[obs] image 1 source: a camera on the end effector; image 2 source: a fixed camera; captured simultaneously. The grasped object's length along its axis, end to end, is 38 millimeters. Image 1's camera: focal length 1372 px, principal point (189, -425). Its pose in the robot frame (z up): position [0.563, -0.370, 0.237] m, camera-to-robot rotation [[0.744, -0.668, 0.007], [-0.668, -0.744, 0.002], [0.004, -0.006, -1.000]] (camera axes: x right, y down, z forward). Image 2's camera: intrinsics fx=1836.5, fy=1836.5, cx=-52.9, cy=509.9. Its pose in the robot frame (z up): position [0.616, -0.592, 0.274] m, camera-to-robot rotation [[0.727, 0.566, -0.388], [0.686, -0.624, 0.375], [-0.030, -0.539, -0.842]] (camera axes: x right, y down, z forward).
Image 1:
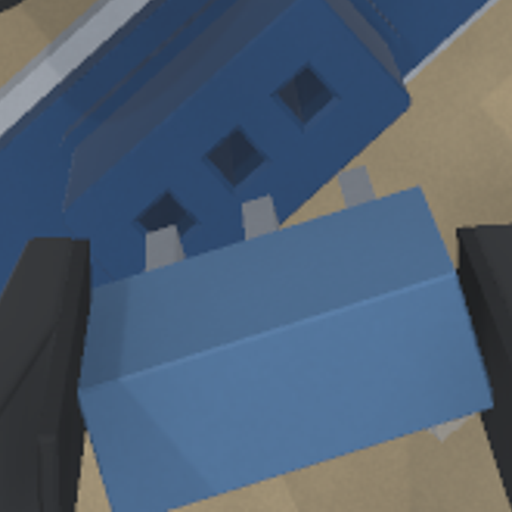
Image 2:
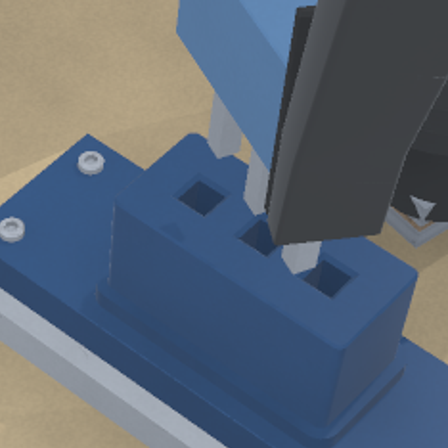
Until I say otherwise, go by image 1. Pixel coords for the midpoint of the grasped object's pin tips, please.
(260, 213)
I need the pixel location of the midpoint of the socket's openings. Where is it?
(236, 160)
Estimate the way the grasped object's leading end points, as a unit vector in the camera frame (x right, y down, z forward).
[-0.01, 0.01, 1.00]
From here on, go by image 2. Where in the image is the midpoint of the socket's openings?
(263, 234)
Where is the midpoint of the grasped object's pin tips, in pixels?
(260, 203)
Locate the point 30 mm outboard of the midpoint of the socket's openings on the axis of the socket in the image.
(289, 89)
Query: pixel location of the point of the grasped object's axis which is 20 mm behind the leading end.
(277, 104)
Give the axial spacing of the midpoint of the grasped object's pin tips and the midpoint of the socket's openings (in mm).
10 mm
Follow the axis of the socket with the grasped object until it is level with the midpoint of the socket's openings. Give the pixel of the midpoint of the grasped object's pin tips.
(252, 248)
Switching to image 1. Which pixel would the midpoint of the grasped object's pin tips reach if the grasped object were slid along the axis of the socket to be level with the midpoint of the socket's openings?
(255, 177)
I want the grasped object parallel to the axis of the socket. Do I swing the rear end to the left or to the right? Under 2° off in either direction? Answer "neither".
neither
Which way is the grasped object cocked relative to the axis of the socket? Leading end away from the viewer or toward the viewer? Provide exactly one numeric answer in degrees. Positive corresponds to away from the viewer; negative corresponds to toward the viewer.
0.4
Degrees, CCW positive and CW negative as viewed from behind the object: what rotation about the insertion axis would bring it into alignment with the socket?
24.9°
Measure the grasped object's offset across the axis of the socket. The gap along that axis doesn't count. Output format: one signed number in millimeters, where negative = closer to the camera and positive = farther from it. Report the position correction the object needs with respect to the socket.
-2
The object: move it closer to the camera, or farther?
Closer
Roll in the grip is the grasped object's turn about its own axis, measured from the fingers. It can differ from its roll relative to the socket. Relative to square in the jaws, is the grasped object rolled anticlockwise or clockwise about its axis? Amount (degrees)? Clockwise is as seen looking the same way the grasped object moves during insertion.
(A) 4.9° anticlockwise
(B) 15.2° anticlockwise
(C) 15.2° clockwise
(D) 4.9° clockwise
B
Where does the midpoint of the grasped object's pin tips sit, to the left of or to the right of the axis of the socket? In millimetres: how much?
Right, 2 mm
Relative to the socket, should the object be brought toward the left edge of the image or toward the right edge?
It should be brought toward the left edge.
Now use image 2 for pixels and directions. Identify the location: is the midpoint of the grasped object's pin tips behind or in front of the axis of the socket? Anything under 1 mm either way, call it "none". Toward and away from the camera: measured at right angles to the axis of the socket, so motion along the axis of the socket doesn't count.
In front
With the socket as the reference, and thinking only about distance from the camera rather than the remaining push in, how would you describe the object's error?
Closer to the camera than the target
